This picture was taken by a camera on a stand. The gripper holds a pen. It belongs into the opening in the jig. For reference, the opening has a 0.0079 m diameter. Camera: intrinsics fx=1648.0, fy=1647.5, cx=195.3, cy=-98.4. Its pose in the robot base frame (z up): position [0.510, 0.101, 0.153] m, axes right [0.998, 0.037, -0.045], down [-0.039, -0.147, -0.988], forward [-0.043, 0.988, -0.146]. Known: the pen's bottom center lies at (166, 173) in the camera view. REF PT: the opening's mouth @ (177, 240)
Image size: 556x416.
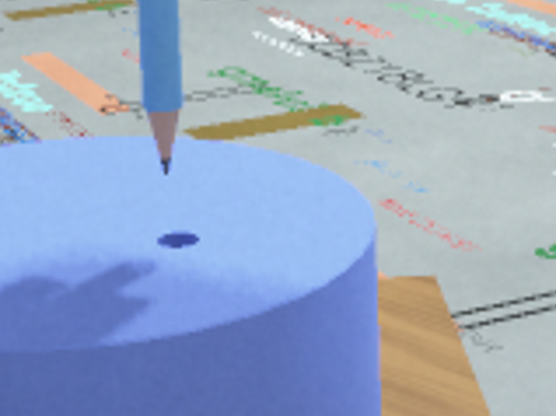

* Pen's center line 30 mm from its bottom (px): (158, 9)
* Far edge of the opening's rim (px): (177, 232)
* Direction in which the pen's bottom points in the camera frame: [0.05, 0.99, 0.15]
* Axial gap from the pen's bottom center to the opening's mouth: 14 mm
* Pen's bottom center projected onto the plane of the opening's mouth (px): (170, 250)
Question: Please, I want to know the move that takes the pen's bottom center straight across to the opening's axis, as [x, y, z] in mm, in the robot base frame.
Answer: [1.2, 5.1, 0.0]
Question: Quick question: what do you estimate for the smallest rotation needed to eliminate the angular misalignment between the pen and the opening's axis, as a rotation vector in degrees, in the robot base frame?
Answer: [0, 0, 0]
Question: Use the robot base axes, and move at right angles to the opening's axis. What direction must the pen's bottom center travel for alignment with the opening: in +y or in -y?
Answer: +y
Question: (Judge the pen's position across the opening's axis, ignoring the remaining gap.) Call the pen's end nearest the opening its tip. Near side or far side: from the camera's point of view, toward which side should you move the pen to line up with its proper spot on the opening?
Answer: Far side
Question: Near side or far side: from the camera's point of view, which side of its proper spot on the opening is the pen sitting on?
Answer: Near side
